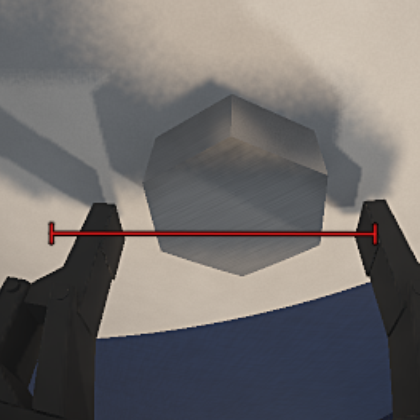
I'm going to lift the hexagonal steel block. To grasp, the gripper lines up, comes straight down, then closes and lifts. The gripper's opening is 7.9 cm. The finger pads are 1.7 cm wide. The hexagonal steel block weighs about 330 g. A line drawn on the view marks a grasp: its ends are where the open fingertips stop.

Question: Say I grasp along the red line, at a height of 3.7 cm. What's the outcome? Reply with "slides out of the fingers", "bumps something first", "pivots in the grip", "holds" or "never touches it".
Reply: never touches it
